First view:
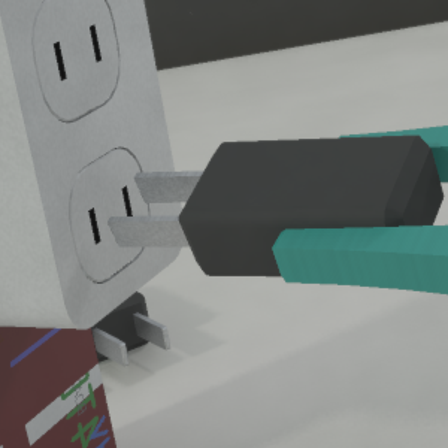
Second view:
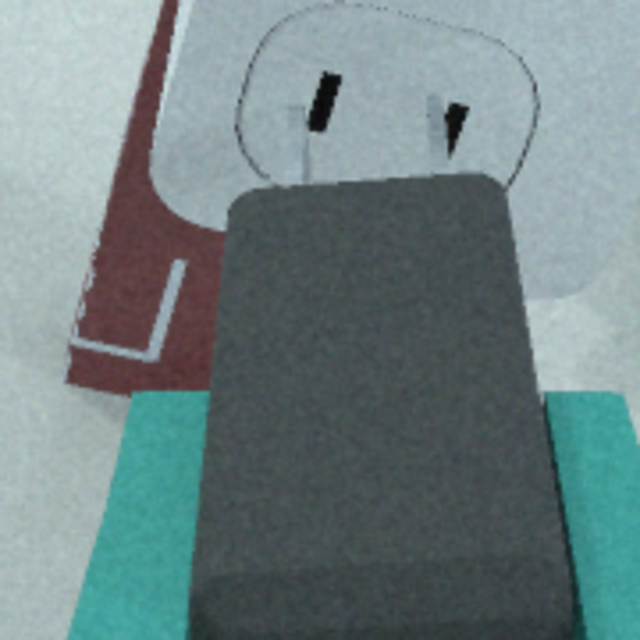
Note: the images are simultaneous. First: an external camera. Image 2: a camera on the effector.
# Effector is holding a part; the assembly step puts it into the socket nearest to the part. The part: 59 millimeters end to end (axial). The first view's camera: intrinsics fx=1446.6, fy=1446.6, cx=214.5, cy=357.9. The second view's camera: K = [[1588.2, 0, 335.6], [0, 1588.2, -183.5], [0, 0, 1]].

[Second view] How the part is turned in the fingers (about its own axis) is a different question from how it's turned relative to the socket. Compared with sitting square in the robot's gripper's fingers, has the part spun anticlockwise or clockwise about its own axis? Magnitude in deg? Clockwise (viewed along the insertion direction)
Anticlockwise, 5.1°
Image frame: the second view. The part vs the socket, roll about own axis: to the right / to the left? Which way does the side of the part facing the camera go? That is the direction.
Left
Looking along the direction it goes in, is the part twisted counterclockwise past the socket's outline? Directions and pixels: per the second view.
Yes.
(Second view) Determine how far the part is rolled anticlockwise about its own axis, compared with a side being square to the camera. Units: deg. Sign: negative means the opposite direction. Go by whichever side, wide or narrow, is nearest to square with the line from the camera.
3.1
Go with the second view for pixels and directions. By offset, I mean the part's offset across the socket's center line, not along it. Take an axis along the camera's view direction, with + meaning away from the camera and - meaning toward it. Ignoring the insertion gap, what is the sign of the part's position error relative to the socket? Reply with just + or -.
-
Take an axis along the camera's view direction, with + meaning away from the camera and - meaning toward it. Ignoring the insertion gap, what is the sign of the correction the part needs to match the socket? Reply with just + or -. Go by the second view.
+
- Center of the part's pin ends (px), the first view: [126, 209]
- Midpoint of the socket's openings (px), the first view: [111, 214]
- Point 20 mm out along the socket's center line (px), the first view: [202, 214]
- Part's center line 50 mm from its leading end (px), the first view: [374, 206]
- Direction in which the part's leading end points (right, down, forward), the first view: [-0.88, -0.04, 0.47]
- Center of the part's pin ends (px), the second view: [367, 126]
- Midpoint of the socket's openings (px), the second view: [387, 117]
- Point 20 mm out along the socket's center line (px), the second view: [393, 250]
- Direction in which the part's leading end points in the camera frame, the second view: [0.00, -0.39, 0.92]
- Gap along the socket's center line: 5.3 mm
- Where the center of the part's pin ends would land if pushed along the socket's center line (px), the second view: [366, 95]
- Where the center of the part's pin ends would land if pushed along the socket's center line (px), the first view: [102, 209]
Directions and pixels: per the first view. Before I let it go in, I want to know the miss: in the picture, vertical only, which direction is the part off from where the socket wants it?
Up
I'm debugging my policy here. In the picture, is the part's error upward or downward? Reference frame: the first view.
Upward
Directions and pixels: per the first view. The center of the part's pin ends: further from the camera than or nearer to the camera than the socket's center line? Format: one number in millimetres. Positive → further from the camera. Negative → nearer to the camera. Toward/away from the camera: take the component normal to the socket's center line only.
-3.1
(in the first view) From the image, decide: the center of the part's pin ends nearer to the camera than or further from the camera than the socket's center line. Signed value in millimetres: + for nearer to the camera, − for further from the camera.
3.1
